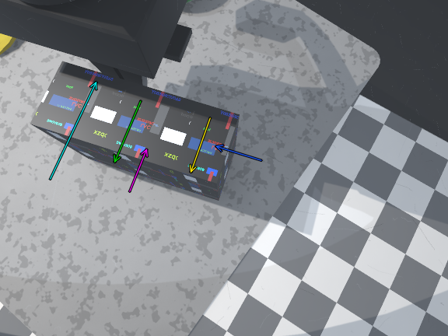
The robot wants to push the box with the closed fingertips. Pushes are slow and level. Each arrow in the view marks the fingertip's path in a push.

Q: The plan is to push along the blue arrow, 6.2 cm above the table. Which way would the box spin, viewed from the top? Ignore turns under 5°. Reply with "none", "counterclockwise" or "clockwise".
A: none
